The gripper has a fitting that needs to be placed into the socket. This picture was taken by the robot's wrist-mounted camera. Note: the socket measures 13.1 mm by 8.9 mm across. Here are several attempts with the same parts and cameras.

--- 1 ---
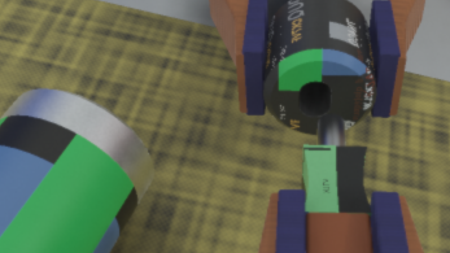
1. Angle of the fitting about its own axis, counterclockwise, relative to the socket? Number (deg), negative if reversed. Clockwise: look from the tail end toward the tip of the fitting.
-1
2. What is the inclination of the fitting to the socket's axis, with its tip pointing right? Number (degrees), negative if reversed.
0
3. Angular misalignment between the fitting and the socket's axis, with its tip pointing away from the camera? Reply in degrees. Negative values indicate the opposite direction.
0

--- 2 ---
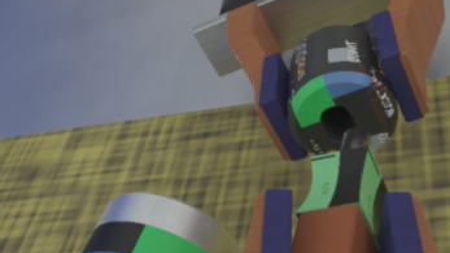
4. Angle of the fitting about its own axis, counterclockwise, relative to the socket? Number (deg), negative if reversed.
-2
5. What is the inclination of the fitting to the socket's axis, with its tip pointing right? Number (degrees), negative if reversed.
10
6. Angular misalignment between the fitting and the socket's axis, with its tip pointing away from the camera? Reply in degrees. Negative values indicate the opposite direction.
1
